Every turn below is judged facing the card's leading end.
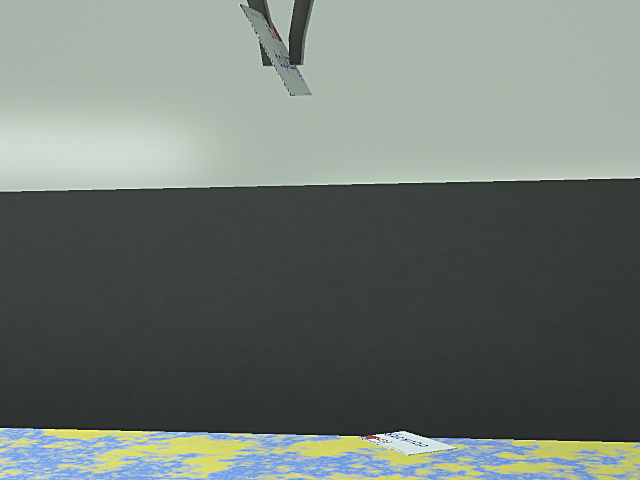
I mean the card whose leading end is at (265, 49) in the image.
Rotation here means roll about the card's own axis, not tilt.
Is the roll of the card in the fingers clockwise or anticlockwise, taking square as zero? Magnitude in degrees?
Anticlockwise, 28°
